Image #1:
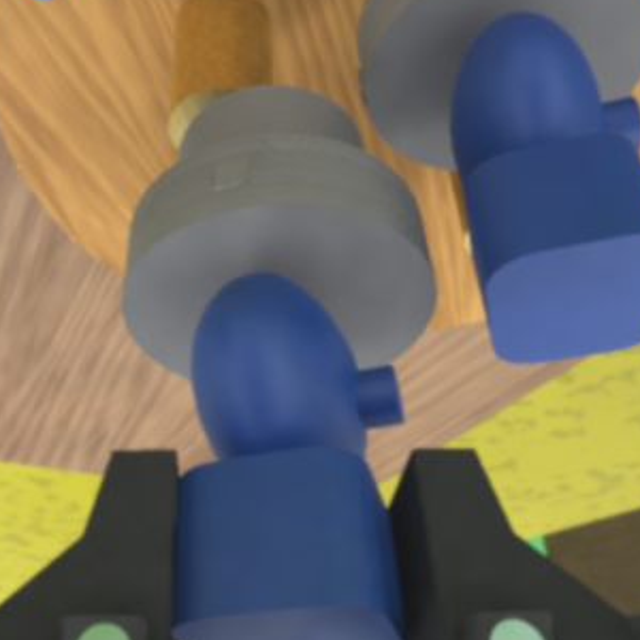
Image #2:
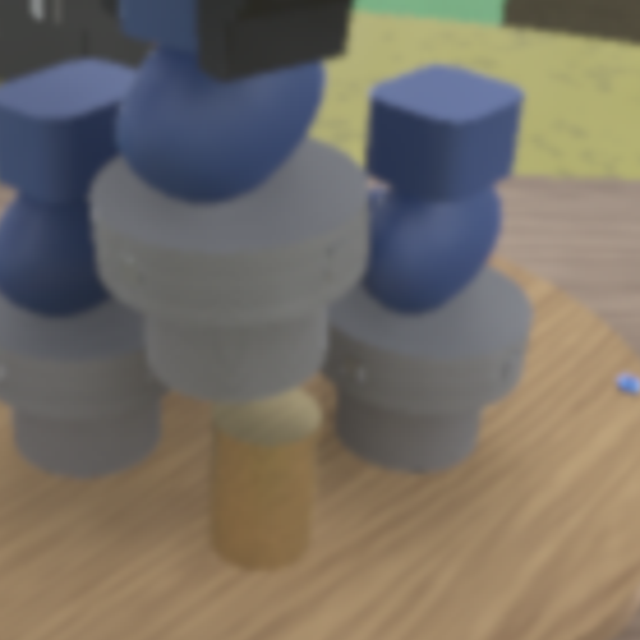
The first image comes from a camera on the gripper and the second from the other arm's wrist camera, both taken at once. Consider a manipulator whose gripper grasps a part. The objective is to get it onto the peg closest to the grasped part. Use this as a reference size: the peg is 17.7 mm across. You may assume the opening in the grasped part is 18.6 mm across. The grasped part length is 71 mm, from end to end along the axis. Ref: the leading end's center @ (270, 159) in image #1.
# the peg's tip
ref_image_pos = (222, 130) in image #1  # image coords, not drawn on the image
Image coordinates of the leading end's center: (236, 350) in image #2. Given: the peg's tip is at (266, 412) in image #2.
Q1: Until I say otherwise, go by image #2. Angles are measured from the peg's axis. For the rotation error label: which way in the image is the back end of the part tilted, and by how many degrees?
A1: Left, 4°
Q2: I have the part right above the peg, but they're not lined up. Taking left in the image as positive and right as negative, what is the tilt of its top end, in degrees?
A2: 4°
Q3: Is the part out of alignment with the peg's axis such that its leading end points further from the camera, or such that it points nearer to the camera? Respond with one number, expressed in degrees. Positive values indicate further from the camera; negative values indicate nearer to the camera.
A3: 2
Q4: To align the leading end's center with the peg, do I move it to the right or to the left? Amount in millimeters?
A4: 5 mm right
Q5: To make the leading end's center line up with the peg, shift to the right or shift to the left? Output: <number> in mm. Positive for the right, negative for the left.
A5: 5
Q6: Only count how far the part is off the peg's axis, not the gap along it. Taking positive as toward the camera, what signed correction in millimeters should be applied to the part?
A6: +6 mm
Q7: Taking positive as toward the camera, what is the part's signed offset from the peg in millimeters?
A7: -6 mm
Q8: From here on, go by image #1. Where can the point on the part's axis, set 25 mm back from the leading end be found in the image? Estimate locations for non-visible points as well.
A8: (277, 284)
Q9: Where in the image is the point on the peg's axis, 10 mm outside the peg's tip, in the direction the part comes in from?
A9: (222, 175)
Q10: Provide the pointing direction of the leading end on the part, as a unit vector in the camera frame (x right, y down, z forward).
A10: [-0.01, -0.77, 0.64]
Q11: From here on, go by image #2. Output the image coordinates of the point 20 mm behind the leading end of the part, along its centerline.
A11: (232, 242)
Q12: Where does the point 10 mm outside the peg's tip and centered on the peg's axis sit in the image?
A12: (269, 360)
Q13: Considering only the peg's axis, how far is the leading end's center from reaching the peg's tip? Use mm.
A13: 8 mm
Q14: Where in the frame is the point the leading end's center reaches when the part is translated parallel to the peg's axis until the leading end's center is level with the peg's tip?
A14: (235, 391)
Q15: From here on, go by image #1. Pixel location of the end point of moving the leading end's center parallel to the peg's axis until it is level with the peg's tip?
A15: (268, 123)
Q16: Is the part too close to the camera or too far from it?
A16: Too close
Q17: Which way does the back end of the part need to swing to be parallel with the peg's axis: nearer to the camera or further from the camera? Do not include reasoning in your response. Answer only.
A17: further
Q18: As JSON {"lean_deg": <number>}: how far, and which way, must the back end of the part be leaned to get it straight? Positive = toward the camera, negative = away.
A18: {"lean_deg": -4}
